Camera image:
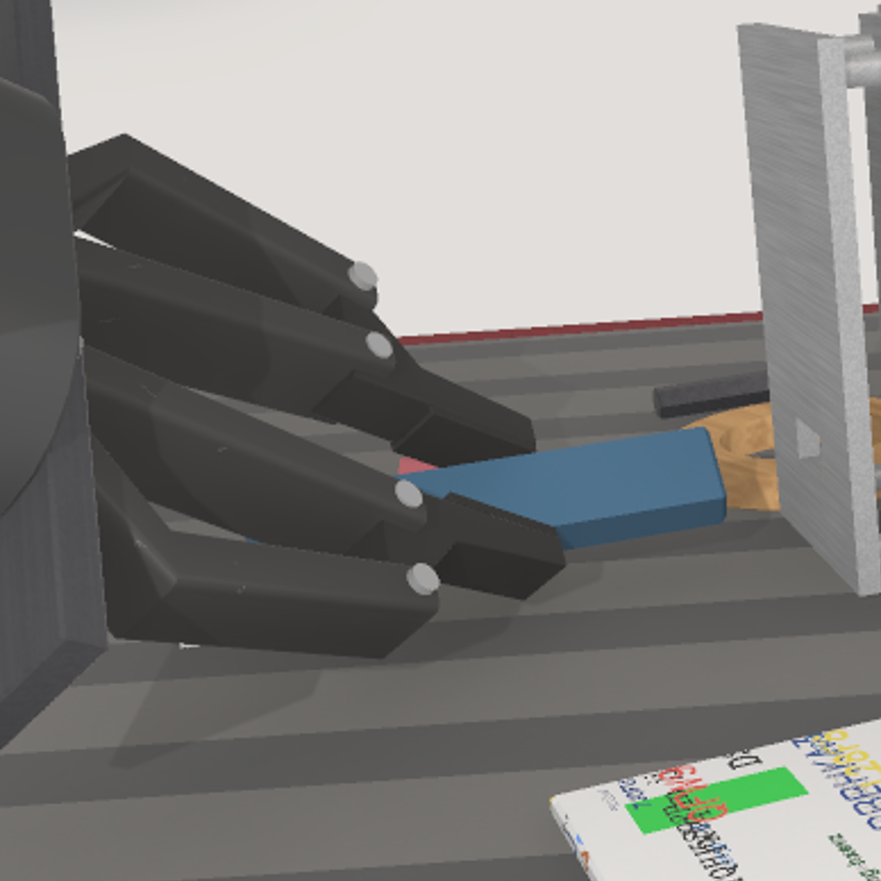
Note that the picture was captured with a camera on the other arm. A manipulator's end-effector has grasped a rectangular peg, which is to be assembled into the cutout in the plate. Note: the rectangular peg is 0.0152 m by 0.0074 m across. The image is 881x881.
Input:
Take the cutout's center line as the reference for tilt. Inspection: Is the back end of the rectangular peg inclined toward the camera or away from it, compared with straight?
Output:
The back end is inclined 3° away from the camera.
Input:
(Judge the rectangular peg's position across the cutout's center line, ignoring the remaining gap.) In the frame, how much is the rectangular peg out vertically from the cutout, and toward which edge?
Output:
1.9 mm, toward the bottom edge
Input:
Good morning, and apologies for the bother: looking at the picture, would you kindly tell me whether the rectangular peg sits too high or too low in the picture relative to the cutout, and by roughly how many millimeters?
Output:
Too low, by 1.9 mm
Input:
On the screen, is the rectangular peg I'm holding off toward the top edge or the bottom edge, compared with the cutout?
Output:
bottom
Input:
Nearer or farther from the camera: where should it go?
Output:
nearer
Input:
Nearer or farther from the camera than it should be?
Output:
farther
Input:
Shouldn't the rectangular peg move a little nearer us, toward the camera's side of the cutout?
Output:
Yes
